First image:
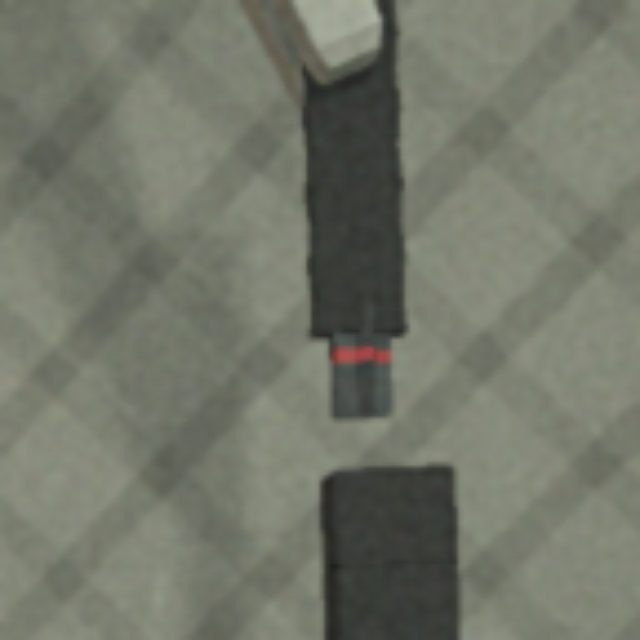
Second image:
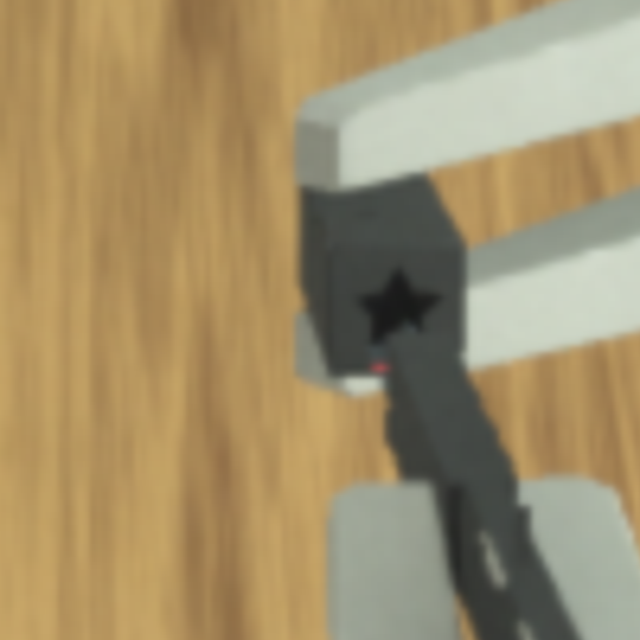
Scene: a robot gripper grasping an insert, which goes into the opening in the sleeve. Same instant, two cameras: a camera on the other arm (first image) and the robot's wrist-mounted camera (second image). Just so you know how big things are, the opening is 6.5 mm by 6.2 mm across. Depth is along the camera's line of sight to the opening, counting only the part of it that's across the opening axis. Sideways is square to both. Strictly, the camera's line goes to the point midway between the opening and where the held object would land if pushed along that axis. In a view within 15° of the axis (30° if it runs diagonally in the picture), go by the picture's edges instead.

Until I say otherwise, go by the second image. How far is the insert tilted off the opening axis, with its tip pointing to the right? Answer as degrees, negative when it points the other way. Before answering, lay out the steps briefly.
Tip at (404, 357)
30 mm back along its center line: (470, 511)
If it were straight, that would be at (470, 511)
The difference has a component of 0.0 px to the right
At about 17.13 px/mm, that's 0.0 / 17.13 = 0.0 mm
Its back end leans asin(0.0 / 30) = 0° that way
So: 0
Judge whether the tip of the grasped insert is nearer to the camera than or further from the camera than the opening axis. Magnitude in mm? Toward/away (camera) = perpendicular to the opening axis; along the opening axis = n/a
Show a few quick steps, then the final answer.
The second image: tip at (404, 357), opening at (397, 311)
The first image: tip at (360, 417), opening at (385, 471)
Let g be the gap along the axis, d the offset away from the second image's camera, and s the offset to the right in the second image
s ≈ -0.8 mm
In the second image it looks 3.1 mm out along the axis: 0.32 g + 0.95 d + 0.01 s = 3.1
In the first image it looks 4.6 mm out along the axis: 1.0 g + 0.04 d + 0.07 s = 4.6
Solving: g = 4.6 mm, d = 1.7 mm
So: Further, 1.7 mm
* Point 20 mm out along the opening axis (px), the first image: (377, 233)
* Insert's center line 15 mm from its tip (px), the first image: (355, 239)
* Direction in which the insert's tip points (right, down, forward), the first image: [0.03, 1.00, 0.00]
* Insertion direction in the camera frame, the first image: [0.03, 1.00, 0.00]
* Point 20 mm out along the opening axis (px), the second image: (437, 401)
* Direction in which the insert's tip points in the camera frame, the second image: [0.02, -0.35, 0.94]
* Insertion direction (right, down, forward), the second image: [0.02, -0.35, 0.94]
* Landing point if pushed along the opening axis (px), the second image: (396, 337)
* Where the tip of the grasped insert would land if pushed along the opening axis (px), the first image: (362, 472)
